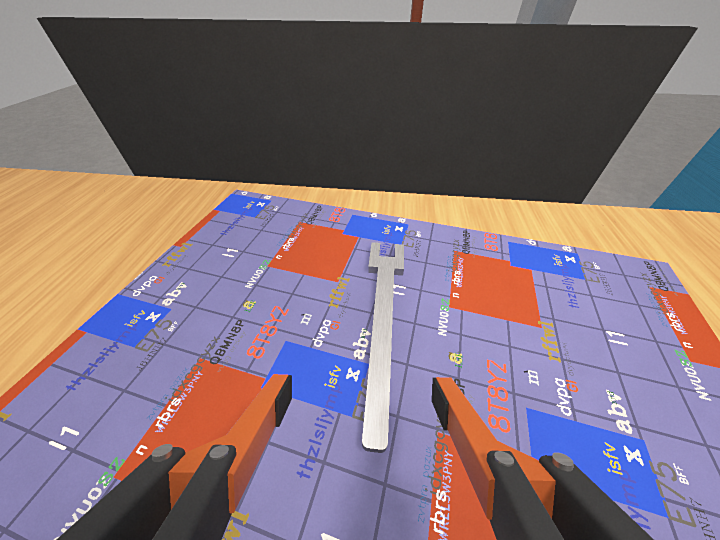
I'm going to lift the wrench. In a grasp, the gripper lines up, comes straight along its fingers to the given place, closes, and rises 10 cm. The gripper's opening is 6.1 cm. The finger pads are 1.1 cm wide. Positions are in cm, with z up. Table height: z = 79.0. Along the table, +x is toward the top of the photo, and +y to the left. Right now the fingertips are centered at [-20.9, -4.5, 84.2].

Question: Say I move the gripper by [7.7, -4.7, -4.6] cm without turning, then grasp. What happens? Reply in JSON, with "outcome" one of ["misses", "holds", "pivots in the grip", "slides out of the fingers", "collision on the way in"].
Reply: {"outcome": "collision on the way in"}
